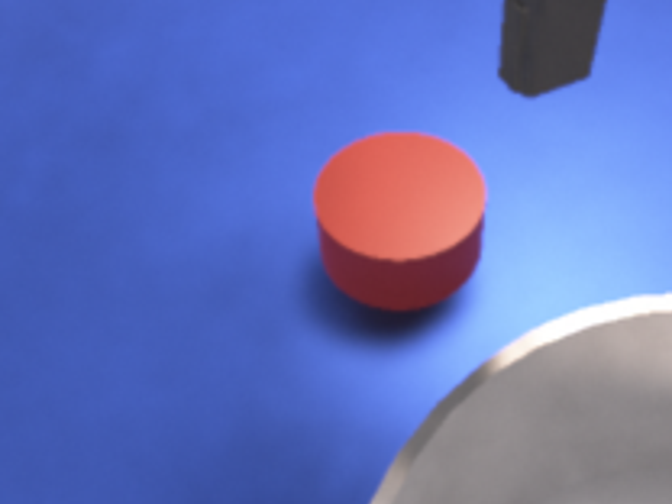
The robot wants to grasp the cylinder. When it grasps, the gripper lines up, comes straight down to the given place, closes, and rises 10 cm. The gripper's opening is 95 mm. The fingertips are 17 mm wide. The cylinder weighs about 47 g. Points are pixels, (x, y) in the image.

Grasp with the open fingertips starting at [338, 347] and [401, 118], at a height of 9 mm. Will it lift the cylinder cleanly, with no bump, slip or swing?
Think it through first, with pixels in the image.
Way in: clear.
The fingers overlap it by 15 mm from their tips.
Width at the pads: 51 mm
Once gripped, the pads press on it head-on.
Weight: about 47 g
Center of mass: [400, 217], 9 mm horizontally from the middle of where it's gripped
The pads can hold that.
Answer: Yes.
